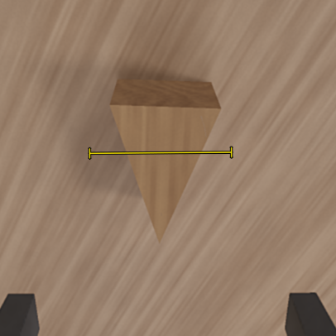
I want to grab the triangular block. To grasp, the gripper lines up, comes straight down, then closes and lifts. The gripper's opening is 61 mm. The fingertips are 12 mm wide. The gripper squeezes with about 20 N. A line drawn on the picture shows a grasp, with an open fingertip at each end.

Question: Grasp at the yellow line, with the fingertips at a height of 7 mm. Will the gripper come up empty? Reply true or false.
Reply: false
